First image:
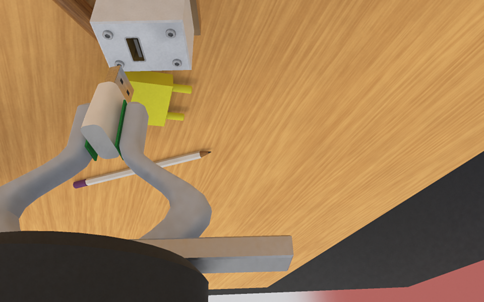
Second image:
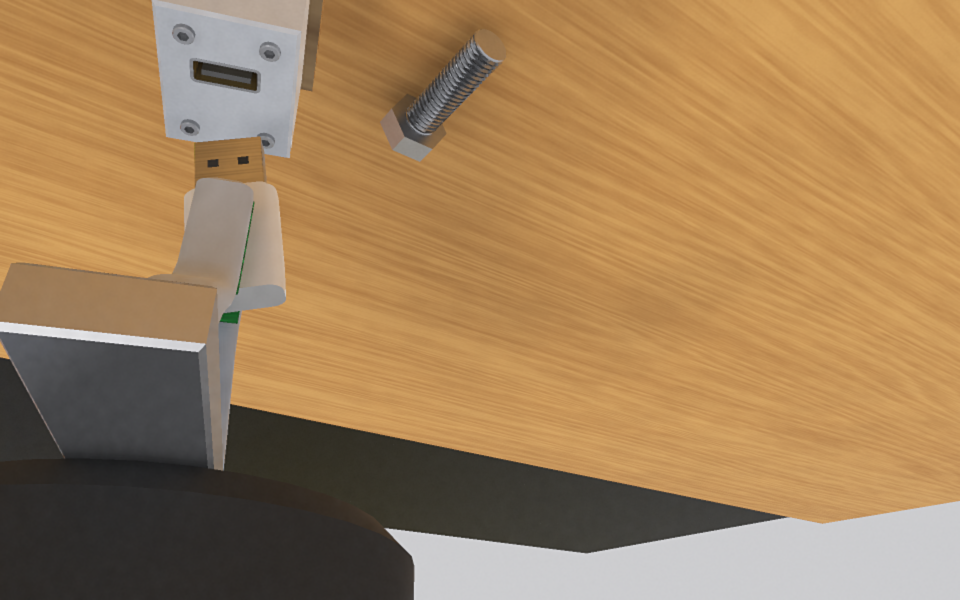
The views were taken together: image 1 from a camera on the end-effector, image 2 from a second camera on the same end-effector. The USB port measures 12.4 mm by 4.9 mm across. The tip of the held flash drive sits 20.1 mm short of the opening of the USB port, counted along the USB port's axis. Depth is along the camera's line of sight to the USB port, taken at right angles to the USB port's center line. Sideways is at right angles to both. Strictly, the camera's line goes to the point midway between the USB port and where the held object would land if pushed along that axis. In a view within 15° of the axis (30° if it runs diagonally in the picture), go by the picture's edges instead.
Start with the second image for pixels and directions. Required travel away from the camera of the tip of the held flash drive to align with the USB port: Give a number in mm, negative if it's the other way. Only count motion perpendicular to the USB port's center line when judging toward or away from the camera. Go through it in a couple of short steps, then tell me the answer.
The second image: tip at (229, 146), USB port at (225, 75)
The first image: tip at (122, 79), USB port at (135, 49)
Let g be the gap along the axis, d the offset away from the second image's camera, and s the offset to the right in the second image
s ≈ 3.6 mm
In the second image it looks 12.2 mm out along the axis: 0.69 g + 0.73 d - 0.01 s = 12.2
In the first image it looks -2.8 mm across the axis (right is positive): 0.98 d - 0.22 s = -2.8
Solving: g = 19.9 mm, d = -2.0 mm
=> 2.0
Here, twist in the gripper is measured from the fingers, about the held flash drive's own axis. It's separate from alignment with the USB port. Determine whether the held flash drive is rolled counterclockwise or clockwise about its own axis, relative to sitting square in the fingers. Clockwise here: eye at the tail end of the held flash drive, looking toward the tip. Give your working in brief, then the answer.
Across its tip, its midline runs from (196, 149) to (262, 143)
Square in the fingers, that would run from (195, 145) to (262, 148)
So it's rolled about 11° counterclockwise
=> counterclockwise
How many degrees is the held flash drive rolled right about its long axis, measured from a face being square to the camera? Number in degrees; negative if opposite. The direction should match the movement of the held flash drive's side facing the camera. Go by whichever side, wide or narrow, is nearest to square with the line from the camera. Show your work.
Across its tip, its midline runs from (196, 149) to (262, 143)
Square to the camera, that would run from (195, 146) to (262, 147)
So it's rolled about 10° left
=> -10
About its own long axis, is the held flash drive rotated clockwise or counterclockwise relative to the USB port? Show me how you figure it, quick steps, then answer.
Across its tip, its midline runs from (196, 149) to (262, 143)
Matched to the USB port, that would run from (195, 145) to (262, 148)
So it's rolled about 11° counterclockwise
=> counterclockwise
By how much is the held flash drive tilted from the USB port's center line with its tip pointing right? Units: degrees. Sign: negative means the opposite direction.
-11
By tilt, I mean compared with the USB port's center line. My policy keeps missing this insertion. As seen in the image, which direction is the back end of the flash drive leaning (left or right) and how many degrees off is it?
Right, 11 degrees
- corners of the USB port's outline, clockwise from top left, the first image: (125, 38), (137, 37), (144, 60), (133, 61)
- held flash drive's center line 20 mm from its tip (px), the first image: (110, 113)
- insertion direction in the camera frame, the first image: [-0.02, -0.85, 0.53]
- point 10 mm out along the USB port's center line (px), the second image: (217, 110)
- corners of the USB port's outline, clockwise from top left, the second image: (192, 60), (257, 72), (257, 91), (193, 79)
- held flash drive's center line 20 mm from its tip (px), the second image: (234, 232)
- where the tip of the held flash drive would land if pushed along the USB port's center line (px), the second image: (245, 74)
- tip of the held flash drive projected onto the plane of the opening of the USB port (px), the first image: (129, 42)
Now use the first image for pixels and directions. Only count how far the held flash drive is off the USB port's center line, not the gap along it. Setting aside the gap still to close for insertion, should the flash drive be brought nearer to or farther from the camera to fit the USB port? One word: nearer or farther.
farther
